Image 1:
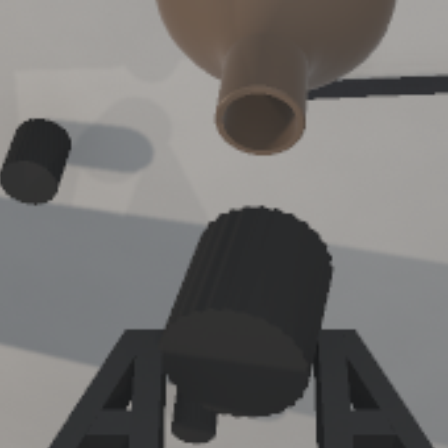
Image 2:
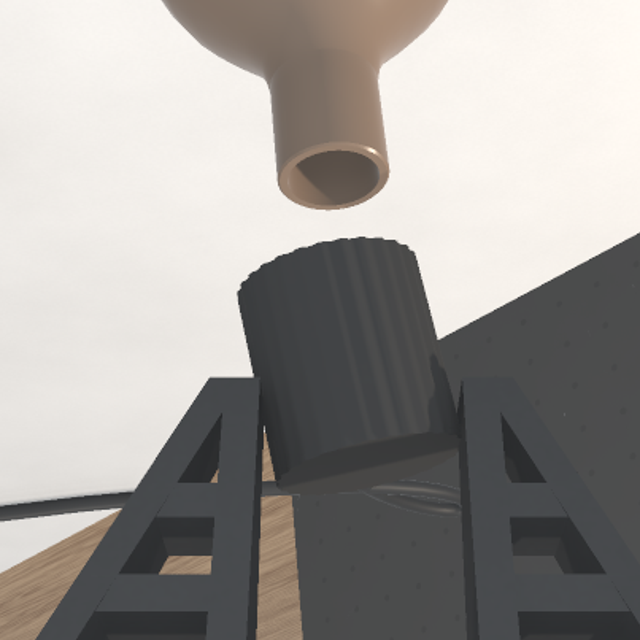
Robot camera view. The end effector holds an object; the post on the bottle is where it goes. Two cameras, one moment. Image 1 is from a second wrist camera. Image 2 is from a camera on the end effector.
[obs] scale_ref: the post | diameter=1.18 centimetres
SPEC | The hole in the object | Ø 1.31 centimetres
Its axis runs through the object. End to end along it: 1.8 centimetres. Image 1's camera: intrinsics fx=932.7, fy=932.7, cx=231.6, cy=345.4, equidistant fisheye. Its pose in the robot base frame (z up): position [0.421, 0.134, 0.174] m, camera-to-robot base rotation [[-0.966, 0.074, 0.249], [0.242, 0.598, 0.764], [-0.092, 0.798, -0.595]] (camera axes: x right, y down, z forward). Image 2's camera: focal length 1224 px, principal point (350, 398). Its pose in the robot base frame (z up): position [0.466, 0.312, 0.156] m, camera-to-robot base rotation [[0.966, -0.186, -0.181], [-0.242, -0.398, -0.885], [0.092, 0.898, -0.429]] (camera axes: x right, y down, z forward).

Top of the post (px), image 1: (260, 122)
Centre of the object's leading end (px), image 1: (264, 261)
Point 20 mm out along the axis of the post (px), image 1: (247, 233)
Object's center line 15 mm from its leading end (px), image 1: (239, 346)
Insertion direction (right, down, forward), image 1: [0.09, -0.80, 0.60]
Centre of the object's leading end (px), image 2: (327, 279)
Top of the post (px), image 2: (333, 178)
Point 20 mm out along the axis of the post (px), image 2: (351, 346)
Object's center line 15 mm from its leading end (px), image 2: (362, 431)
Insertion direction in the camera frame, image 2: [-0.09, -0.90, 0.43]
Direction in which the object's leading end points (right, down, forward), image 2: [-0.22, -0.93, 0.30]
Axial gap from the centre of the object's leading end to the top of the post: 17 mm
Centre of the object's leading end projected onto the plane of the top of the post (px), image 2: (312, 132)
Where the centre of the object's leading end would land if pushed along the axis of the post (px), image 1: (273, 169)

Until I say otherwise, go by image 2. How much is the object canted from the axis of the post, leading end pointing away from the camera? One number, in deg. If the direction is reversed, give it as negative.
-8.1

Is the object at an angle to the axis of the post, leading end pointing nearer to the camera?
Yes

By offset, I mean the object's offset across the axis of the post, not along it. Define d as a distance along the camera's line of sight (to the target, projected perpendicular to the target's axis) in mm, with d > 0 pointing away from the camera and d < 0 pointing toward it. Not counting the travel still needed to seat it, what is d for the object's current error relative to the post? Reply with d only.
-8

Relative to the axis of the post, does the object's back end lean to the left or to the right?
Right
